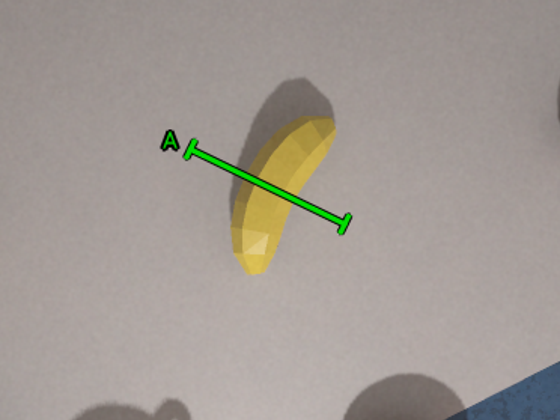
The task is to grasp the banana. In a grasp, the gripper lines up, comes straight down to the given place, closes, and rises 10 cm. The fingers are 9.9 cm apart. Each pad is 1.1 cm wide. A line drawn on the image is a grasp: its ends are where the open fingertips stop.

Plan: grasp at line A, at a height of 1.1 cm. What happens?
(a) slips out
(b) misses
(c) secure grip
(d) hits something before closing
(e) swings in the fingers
c
